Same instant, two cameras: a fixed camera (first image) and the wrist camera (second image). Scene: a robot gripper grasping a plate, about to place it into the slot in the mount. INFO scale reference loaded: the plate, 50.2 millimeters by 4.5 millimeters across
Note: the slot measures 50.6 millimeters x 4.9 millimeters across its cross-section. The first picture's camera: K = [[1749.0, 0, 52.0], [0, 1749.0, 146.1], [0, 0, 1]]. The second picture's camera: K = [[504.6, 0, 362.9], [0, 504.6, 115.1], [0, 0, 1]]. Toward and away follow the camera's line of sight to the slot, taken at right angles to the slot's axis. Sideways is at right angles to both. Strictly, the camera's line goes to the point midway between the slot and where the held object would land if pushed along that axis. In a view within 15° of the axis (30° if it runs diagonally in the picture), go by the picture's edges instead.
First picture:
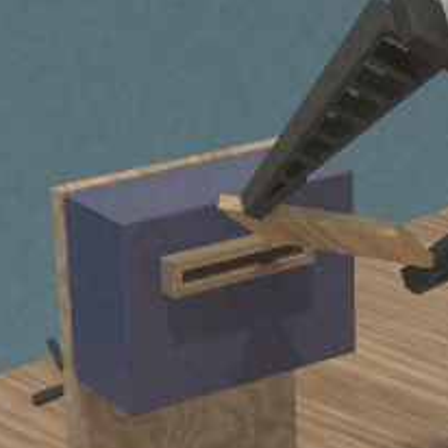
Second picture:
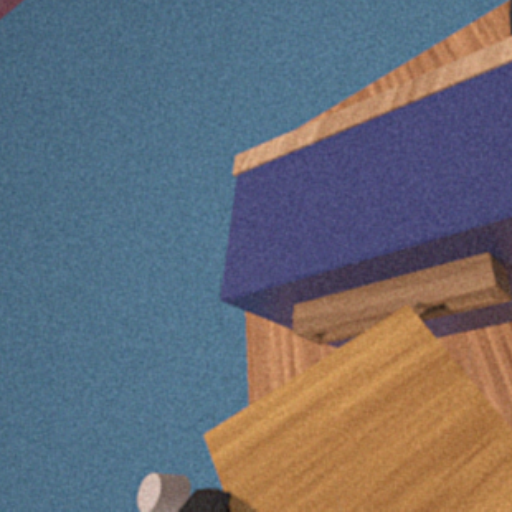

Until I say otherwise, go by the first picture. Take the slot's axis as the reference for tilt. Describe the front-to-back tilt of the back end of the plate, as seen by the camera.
Leaning away from the camera

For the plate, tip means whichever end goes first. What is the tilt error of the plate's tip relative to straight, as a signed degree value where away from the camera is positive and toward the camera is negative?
-31°
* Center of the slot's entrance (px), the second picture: (397, 318)
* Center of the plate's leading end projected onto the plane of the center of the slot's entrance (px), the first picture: (219, 206)
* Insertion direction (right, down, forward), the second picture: [-0.04, -0.77, 0.64]
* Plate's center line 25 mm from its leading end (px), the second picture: (380, 477)

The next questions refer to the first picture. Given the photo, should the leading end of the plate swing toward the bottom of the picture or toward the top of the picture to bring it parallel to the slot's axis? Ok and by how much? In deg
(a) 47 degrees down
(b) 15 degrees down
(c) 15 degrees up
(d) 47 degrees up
c

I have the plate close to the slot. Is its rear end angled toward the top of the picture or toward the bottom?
Top
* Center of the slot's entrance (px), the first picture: (245, 263)
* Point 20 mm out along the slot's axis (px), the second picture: (404, 405)

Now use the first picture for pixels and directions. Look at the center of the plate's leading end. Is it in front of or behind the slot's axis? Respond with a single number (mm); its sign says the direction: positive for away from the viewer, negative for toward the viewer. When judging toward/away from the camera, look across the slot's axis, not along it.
-20.6
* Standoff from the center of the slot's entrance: 14.5 mm
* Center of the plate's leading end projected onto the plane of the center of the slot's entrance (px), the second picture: (317, 302)

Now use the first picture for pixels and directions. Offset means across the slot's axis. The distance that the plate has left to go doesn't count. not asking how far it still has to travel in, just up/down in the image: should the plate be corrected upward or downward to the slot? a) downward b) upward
a

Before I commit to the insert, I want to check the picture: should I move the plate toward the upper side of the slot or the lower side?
Move it toward the lower side in the picture.
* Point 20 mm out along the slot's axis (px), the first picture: (278, 279)
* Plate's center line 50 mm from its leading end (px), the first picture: (388, 242)

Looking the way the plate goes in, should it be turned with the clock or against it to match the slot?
Against it
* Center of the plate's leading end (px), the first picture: (243, 217)
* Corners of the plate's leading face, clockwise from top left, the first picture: (220, 193), (267, 227), (264, 240), (217, 207)
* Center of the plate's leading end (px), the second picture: (316, 368)

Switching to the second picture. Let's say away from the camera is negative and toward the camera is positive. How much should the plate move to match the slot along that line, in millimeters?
-14.6 mm

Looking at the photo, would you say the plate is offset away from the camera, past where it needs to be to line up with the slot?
No
